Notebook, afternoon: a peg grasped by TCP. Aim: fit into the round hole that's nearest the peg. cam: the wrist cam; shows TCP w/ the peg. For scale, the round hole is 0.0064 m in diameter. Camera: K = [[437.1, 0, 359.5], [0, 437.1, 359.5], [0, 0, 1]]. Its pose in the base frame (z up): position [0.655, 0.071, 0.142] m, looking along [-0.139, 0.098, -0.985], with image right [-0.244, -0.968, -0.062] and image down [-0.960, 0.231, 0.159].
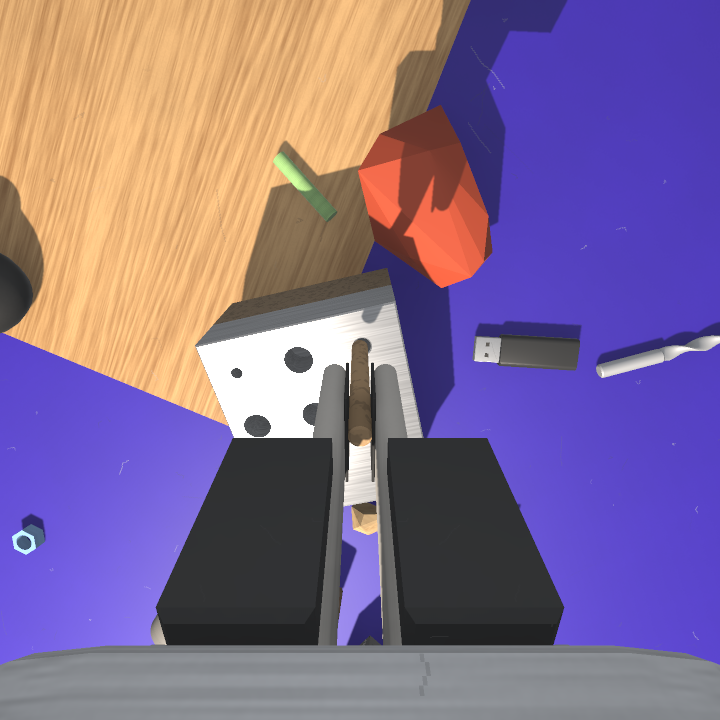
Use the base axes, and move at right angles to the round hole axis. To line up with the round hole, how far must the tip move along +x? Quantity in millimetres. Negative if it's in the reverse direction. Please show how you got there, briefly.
Move right ≈ 0.9 mm, along [-0.24, -0.97, -0.06]
Move farther from the camera ≈ 4.4 mm, along [-0.93, 0.24, -0.27]
x: 0.9 × -0.24 + 4.4 × -0.93 = -4.3 mm
Answer: -4.3

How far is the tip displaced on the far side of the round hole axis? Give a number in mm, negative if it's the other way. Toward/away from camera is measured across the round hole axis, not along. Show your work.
Tip at [359, 346], round hole at [362, 346]
Gap along the axis ≈ 10.6 mm
Pushed straight in, it lands at [359, 335]
Its miss has a component of 11.2 px closer to the camera
Scale that way ≈ 2.54 px/mm
Offset = 11.2 / 2.54 = 4.4 mm
Answer: -4.4

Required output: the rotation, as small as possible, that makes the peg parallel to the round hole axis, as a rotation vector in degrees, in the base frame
[0, -1, 0]

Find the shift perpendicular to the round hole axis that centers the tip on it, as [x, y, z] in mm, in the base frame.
[-4.3, 0.2, -1.2]

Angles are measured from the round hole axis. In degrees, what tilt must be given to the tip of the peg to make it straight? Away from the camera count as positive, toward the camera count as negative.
-2°

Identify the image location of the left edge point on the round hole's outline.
[353, 346]

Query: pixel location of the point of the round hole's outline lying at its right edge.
[370, 346]

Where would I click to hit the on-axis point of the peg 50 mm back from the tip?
[360, 424]

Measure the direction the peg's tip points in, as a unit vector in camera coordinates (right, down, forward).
[0.00, -0.39, 0.92]

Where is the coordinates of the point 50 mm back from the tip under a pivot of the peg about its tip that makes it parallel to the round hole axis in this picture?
[359, 429]
